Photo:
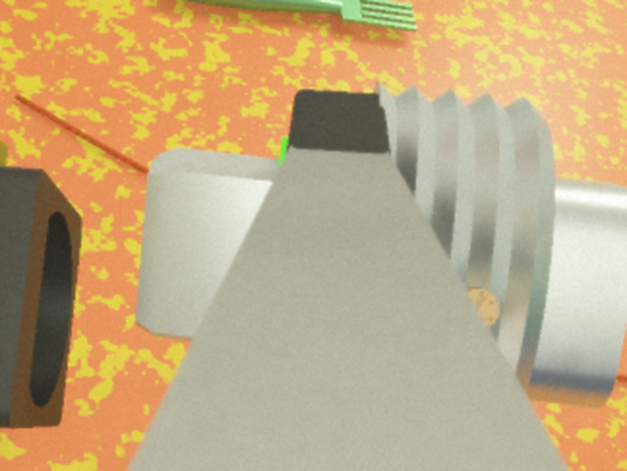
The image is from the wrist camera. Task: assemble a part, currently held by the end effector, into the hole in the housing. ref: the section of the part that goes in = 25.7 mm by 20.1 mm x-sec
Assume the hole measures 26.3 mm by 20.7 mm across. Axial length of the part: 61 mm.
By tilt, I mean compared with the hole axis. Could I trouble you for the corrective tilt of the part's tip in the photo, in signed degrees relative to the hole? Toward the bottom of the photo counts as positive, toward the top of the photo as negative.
+2°
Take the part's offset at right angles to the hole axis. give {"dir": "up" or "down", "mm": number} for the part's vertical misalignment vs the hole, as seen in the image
{"dir": "up", "mm": 10.1}
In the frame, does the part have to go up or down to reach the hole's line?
It has to go down in the frame.
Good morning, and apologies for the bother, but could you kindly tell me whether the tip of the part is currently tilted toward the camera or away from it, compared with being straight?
Away
